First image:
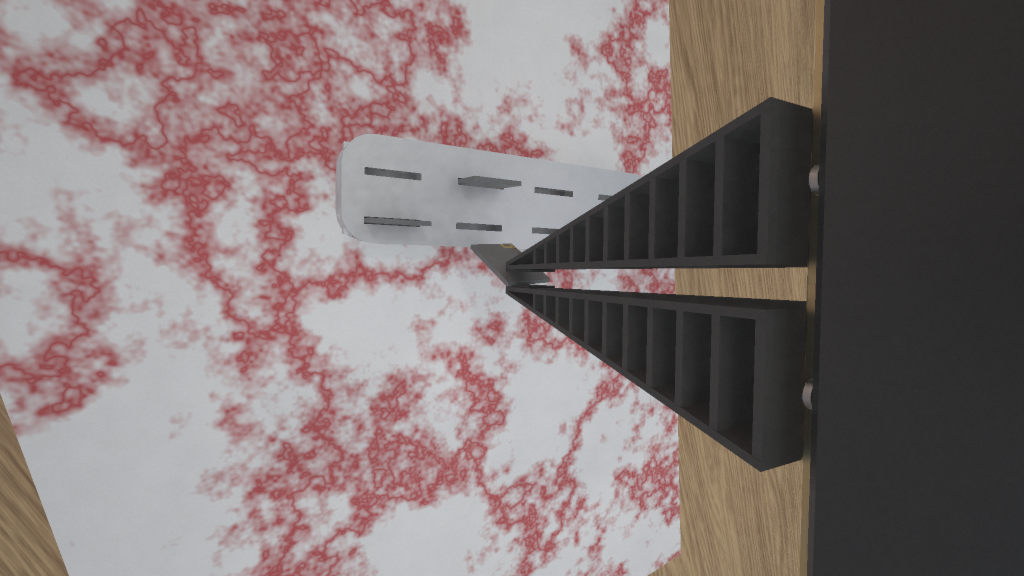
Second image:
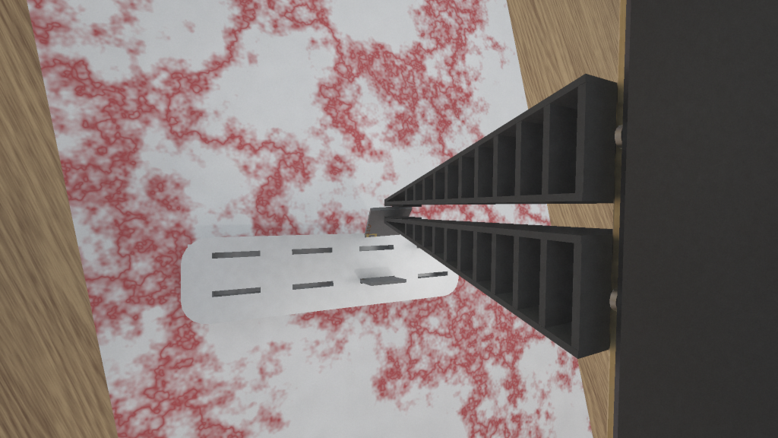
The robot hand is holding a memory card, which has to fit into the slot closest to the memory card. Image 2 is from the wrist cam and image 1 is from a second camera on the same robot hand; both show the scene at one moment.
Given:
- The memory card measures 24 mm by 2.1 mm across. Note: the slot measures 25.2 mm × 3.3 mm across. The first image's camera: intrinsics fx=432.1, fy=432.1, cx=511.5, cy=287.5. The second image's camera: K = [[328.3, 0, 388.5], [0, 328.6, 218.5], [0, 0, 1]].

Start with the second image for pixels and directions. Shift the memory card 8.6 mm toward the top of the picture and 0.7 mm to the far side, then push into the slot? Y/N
No. That move goes the wrong way. Swing the memory card's back end 26.4° toward the bottom of the picture and 11.9° to the far side, pivoting on its leading end. Shift the memory card 8.6 mm toward the bottom of the picture and 0.7 mm to the far side. Then push it straight in.

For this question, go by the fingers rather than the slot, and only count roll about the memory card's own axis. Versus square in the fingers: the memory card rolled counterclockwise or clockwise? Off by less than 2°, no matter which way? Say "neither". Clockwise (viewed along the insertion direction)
Counterclockwise
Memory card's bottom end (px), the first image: (491, 245)
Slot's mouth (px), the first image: (479, 227)
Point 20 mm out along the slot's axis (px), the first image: (497, 227)
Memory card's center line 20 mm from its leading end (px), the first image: (514, 267)
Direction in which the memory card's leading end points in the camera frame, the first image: [-0.55, -0.56, 0.62]
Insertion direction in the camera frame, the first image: [-0.47, -0.14, 0.87]
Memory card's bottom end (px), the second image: (383, 234)
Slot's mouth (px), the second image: (376, 247)
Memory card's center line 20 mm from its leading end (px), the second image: (388, 218)
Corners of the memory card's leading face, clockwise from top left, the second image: (364, 234), (400, 231), (401, 234), (364, 237)
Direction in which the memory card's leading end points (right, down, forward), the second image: [-0.17, 0.51, 0.85]
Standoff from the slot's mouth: 13.3 mm
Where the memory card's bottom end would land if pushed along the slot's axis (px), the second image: (375, 235)
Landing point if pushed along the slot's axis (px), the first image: (480, 244)

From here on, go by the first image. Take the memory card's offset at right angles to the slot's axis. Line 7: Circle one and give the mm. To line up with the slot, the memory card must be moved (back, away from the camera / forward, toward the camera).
Forward, toward the camera, 0.9 mm
